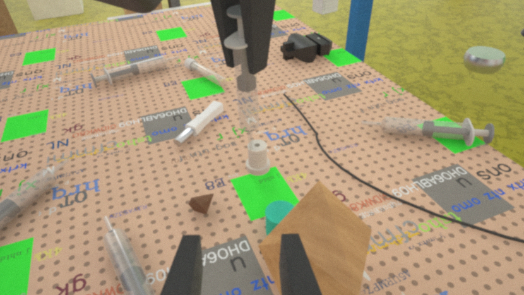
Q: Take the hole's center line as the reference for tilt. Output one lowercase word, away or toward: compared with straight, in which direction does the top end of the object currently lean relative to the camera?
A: toward

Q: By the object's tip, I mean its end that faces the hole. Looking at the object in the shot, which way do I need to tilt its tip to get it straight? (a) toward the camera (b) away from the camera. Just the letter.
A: a

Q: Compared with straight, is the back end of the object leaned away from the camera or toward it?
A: Toward the camera

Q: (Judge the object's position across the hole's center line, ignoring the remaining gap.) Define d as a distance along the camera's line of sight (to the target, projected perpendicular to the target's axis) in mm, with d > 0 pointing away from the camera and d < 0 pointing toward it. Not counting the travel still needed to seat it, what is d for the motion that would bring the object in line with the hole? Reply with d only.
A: 2

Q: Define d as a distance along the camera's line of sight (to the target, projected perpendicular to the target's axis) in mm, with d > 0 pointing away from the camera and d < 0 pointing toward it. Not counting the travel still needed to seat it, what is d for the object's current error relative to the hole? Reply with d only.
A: -2

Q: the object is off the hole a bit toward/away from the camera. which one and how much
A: toward, 2 mm

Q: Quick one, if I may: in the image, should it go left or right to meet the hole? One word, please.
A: right
